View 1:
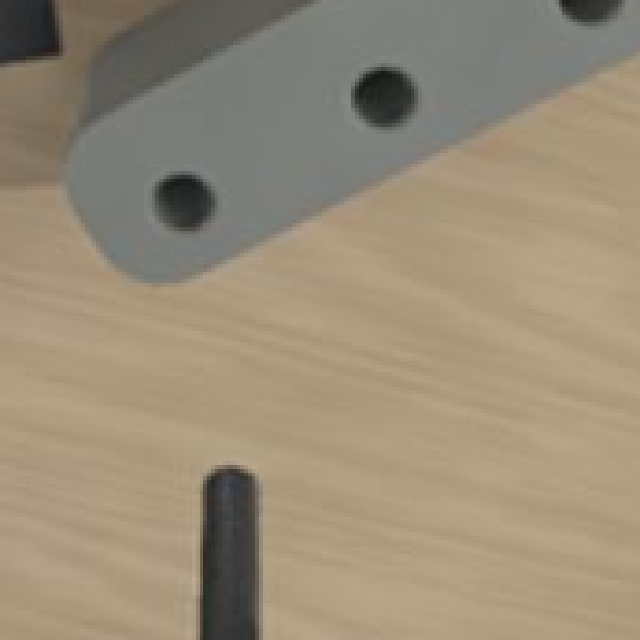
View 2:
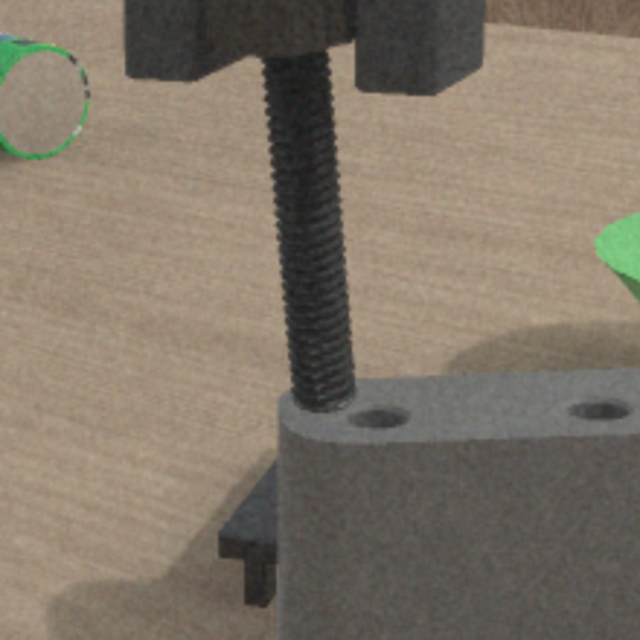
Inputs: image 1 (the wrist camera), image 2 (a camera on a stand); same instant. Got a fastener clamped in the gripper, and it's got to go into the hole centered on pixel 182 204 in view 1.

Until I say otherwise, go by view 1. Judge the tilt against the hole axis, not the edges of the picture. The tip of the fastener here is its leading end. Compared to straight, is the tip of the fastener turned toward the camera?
Yes
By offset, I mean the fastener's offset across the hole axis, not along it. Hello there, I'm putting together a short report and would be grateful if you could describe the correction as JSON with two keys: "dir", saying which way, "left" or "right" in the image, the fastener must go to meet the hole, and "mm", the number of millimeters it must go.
{"dir": "left", "mm": 6}
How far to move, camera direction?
34 mm toward the camera.
